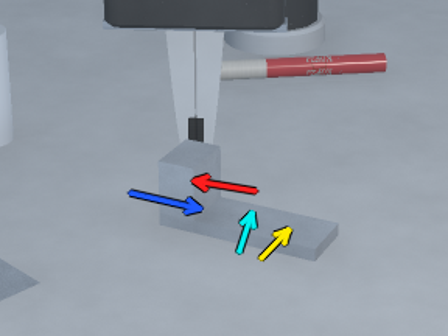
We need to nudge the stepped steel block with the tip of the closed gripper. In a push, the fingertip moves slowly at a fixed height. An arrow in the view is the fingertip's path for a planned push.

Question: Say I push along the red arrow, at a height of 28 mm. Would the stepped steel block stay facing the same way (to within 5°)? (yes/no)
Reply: yes
